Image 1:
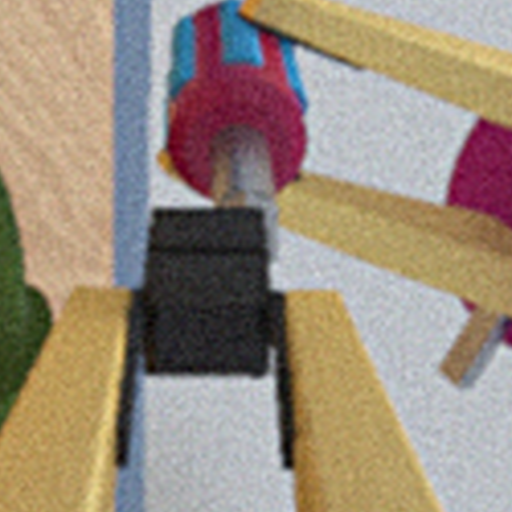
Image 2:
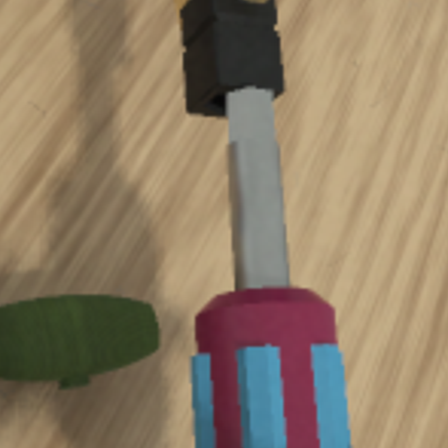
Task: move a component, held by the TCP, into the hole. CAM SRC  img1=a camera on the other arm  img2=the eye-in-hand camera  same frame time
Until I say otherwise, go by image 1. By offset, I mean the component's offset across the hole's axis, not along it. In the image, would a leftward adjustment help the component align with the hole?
Yes
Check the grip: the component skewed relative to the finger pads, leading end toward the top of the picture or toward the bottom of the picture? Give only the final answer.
Down
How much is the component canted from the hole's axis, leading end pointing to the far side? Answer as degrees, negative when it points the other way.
-1
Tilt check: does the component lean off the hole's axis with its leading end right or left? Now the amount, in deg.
1° right
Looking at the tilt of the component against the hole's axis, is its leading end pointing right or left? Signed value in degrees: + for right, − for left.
1
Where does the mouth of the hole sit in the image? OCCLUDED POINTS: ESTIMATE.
(207, 250)
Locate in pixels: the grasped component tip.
(249, 248)
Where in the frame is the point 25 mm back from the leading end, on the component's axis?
(241, 177)
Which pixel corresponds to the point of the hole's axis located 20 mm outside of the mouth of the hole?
(208, 190)
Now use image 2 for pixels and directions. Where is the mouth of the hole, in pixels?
(235, 103)
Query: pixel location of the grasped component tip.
(249, 94)
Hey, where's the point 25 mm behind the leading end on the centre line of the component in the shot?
(258, 228)
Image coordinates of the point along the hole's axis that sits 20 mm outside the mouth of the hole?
(244, 207)
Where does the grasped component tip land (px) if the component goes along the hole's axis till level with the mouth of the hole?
(249, 91)
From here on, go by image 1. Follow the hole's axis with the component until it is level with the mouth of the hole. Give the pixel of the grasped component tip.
(249, 249)
